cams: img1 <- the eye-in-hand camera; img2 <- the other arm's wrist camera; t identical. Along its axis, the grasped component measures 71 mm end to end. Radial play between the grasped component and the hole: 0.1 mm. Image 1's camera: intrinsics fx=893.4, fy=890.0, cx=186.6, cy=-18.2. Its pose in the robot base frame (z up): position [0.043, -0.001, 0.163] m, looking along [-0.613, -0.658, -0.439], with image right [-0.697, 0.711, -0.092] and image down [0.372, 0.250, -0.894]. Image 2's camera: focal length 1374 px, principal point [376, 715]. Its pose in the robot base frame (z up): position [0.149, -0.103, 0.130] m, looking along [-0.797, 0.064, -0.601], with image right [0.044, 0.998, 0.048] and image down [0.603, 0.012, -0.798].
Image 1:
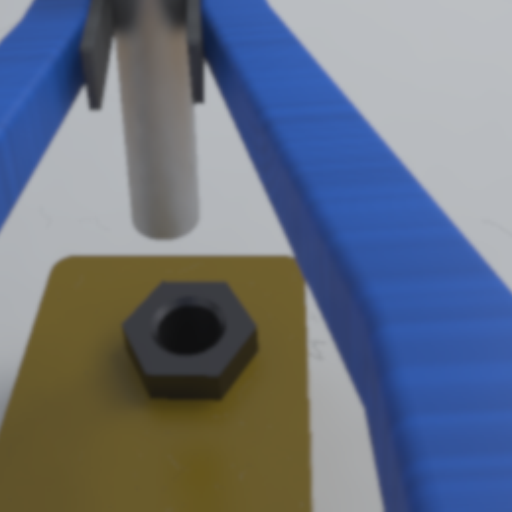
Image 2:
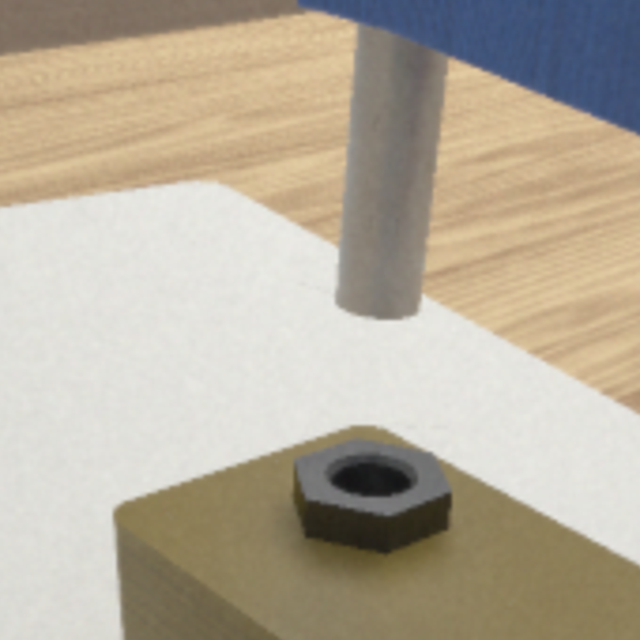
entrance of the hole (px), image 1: [188, 325]
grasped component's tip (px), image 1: [165, 216]
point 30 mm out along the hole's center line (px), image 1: [172, 194]
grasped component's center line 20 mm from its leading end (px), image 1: [159, 118]
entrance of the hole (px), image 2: [371, 475]
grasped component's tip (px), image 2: [377, 304]
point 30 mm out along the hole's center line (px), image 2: [381, 272]
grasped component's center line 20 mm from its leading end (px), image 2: [392, 148]
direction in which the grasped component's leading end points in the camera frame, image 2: [-0.10, 0.81, 0.58]
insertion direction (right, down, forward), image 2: [-0.05, 0.80, 0.60]
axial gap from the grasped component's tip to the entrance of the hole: 26.1 mm
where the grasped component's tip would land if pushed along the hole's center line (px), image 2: [368, 479]
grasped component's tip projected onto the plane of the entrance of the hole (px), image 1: [180, 329]

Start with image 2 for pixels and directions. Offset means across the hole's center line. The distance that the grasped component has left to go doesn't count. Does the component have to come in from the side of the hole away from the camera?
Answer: No

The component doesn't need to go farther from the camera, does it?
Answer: Yes, it does.

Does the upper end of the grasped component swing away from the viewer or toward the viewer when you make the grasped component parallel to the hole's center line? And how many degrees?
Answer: 1° toward

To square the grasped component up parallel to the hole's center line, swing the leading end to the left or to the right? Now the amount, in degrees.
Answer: 3° right

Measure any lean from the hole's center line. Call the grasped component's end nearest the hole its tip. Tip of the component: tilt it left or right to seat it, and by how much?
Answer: Right by 3°

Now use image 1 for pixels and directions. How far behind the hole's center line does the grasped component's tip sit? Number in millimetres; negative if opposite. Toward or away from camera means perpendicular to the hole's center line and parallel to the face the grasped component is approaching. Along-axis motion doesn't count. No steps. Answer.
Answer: -0.6
